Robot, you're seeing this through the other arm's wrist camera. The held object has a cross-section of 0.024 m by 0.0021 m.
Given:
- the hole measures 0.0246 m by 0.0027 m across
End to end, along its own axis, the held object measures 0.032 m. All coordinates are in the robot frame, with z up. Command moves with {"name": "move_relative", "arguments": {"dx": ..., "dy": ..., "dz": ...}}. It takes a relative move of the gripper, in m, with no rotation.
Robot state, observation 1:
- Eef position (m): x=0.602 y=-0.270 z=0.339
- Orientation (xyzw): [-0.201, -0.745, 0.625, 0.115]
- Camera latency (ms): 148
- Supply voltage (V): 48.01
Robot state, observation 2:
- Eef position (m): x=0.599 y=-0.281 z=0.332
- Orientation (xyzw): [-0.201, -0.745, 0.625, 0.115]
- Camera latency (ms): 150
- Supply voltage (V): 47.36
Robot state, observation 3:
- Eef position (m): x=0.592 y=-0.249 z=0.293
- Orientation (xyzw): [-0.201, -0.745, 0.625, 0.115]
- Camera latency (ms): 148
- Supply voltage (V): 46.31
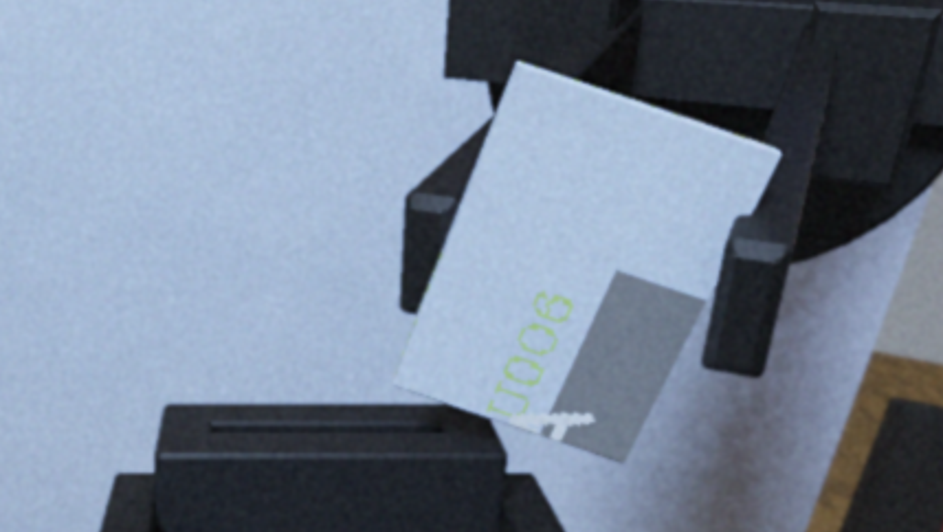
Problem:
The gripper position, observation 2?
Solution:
x=0.599 y=-0.281 z=0.332
